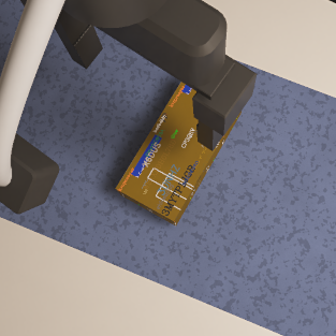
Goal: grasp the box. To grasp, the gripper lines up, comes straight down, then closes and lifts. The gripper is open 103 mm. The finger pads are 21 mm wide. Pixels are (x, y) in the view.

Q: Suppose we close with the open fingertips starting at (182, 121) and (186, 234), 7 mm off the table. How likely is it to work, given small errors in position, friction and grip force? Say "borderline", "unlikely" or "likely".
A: unlikely
